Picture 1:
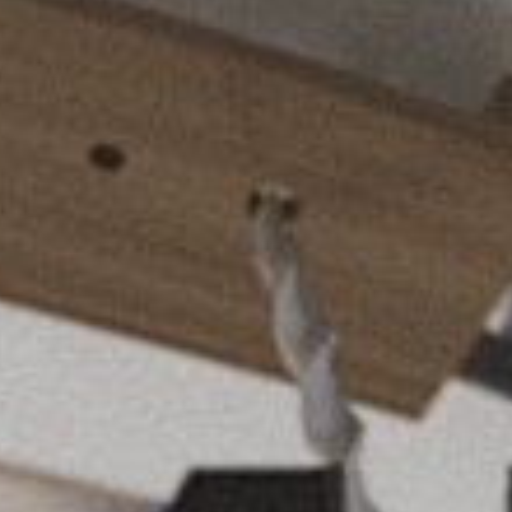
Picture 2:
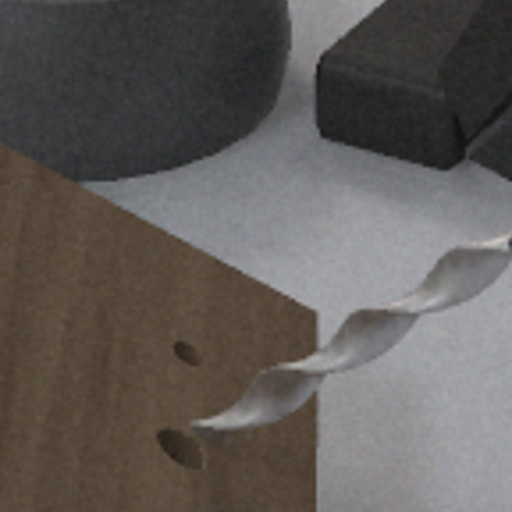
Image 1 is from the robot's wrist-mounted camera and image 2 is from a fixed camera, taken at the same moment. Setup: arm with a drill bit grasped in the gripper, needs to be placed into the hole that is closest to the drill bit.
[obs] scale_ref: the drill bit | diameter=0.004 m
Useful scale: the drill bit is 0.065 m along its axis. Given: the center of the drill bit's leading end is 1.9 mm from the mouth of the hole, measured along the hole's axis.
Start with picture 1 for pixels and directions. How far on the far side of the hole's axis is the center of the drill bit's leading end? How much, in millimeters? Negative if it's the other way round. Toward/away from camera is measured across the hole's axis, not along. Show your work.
Picture 1: leading end at (269, 211), hole at (272, 207)
Picture 2: leading end at (208, 435), hole at (182, 448)
Let g be the gap along the axis, d the offset away from picture 1's camera, and s the offset to the right in picture 1
s ≈ -0.2 mm
In picture 1 it looks 0.3 mm out along the axis: 0.67 g + 0.74 d = 0.3
In picture 2 it looks 2.1 mm out along the axis: 0.87 g - 0.22 d - 0.45 s = 2.1
Solving: g = 2.0 mm, d = -1.4 mm
Answer: -1.4
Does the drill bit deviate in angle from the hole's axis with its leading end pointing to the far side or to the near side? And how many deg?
12° to the far side
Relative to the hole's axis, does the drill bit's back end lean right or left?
Right
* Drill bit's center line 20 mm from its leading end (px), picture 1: (316, 369)
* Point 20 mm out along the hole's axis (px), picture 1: (235, 395)
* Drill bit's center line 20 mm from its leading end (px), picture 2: (386, 321)
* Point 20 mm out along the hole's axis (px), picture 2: (315, 265)
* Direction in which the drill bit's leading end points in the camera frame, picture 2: [-0.70, 0.47, 0.53]
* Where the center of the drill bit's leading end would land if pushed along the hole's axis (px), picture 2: (195, 452)
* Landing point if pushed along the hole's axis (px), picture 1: (272, 195)
